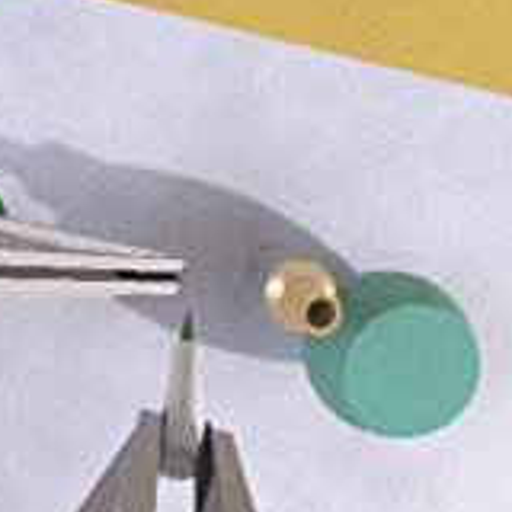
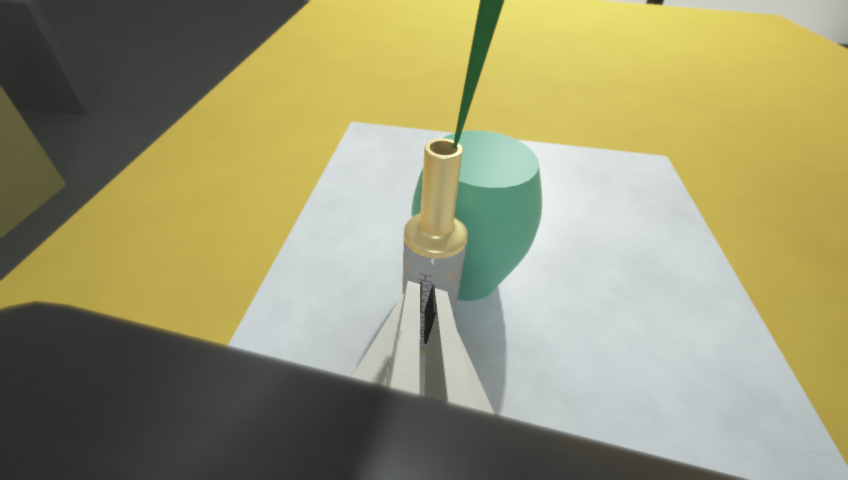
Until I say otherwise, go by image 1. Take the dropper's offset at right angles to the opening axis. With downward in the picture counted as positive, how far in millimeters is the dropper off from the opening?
-6.0 mm
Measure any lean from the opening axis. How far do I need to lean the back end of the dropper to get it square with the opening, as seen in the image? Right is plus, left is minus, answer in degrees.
2.5°
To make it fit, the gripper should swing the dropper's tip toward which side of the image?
Left
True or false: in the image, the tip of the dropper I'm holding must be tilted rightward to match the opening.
False
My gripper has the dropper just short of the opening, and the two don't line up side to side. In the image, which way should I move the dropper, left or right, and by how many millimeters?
Right, 50.8 mm
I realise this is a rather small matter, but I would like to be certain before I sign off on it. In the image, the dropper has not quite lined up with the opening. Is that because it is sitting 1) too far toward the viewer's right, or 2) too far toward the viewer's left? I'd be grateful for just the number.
2
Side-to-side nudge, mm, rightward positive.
50.8 mm
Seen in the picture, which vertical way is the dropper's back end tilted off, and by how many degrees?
Down, 6.5°
